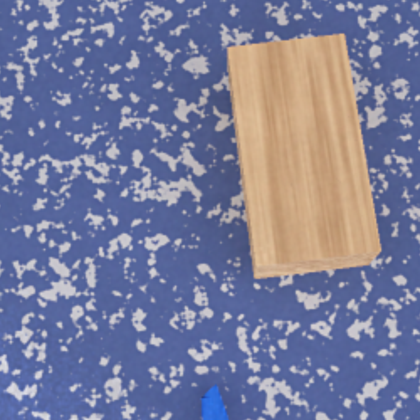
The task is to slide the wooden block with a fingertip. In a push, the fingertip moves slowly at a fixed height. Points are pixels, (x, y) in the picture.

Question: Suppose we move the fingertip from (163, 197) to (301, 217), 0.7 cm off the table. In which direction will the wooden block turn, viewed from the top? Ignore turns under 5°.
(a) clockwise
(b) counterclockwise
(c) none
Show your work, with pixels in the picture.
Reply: In the picture, it goes mostly right.
The center of mass is at (298, 157). Projected to the push's height, it's at (297, 164).
The push's line passes below the center of mass.
Pushing right, below the center of mass, turns it counterclockwise.
Answer: b
